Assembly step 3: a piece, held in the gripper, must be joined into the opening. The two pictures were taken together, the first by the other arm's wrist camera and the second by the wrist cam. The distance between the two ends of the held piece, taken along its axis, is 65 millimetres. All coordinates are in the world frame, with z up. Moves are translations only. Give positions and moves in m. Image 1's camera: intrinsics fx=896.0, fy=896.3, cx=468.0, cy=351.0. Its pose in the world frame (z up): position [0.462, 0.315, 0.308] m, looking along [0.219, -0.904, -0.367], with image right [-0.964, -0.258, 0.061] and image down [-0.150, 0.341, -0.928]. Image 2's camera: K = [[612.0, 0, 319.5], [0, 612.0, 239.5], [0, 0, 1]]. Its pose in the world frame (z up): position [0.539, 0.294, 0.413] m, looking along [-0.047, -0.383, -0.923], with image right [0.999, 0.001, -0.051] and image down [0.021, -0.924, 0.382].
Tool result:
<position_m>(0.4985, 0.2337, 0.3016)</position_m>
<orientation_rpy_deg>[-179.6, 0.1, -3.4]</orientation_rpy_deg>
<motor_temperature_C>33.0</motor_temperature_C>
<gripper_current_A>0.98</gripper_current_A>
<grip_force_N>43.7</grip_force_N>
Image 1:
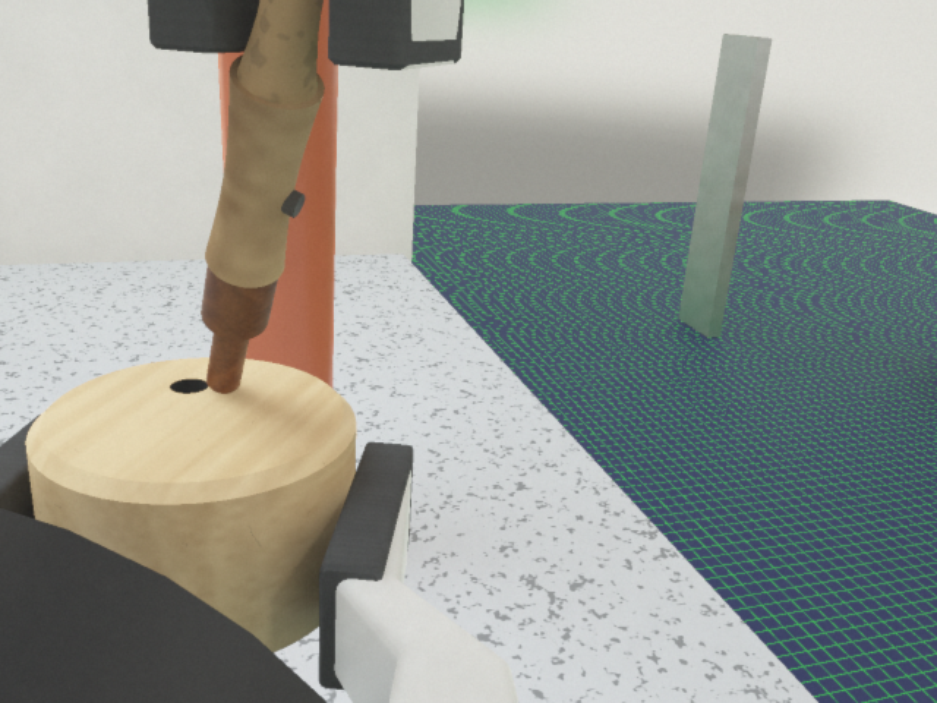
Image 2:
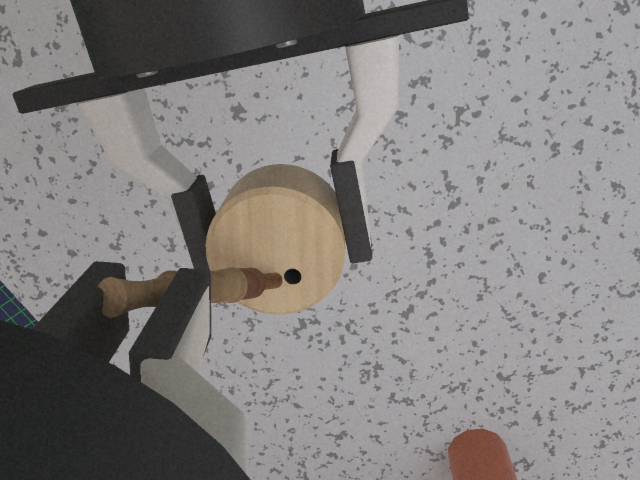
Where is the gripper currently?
(0.4985, 0.2337, 0.3016)

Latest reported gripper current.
0.98 A
